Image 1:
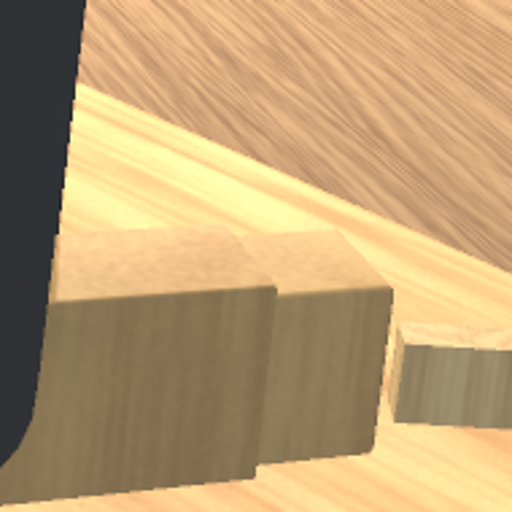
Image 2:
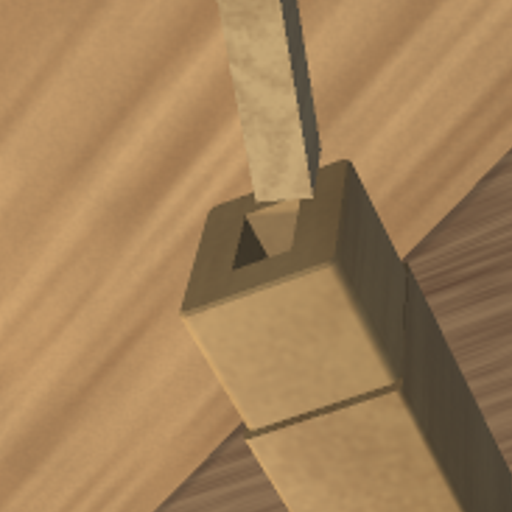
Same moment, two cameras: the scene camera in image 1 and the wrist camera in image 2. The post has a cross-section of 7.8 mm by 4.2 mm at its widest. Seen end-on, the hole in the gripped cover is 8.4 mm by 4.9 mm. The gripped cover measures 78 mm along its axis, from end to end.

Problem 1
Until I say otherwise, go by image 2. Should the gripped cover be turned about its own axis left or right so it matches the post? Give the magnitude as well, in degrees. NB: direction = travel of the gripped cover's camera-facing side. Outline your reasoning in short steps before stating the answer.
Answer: Across its leading end, its midline runs from (191, 259) to (344, 204)
Matched to the post, that would run from (191, 259) to (344, 204)
So it's rolled about 0°
So: 0°

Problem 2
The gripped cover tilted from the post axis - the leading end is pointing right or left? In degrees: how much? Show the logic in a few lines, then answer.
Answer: Leading end at (267, 231)
20 mm back along its center line: (373, 425)
If it were straight, that would be at (306, 438)
The difference has a component of 68.1 px right
At about 11.98 px/mm, that's 68.1 / 11.98 = 5.7 mm
Its back end leans asin(5.7 / 20) = 17° that way, so its leading end points left
So: Left, 17°

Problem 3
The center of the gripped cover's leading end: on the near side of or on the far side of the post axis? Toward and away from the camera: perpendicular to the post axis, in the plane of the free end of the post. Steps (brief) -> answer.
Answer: Image 2: leading end at (267, 231), post at (289, 175)
Image 1: leading end at (355, 339), post at (395, 372)
Let g be the gap along the axis, d the offset away from image 2's camera, and s the offset to the right in image 2
s ≈ -2.4 mm
In image 2 it looks 3.9 mm out along the axis: 0.89 g - 0.45 d - 0.01 s = 3.9
In image 1 it looks -2.7 mm across the axis (down is positive): 0.78 d + 0.62 s = -2.7
Solving: g = 3.6 mm, d = -1.6 mm
So: Near side

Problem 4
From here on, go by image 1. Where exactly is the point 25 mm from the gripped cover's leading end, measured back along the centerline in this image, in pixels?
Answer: (91, 361)

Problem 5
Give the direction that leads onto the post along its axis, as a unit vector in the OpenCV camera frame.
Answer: [0.99, 0.08, 0.07]

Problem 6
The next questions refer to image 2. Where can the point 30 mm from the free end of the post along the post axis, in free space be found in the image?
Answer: (343, 480)

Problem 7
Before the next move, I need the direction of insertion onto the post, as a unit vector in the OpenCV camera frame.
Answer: [-0.08, -0.81, -0.57]

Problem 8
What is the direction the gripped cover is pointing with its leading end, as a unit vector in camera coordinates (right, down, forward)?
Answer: [-0.36, -0.76, -0.54]

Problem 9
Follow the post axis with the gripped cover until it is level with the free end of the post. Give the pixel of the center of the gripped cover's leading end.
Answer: (259, 189)

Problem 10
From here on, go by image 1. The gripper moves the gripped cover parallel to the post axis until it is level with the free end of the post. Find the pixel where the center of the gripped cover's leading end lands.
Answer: (395, 341)

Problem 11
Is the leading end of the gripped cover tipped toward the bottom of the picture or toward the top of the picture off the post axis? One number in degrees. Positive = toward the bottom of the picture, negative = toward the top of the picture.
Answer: -8

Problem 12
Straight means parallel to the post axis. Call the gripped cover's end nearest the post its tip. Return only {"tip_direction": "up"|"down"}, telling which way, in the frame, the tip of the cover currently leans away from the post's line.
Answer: {"tip_direction": "up"}
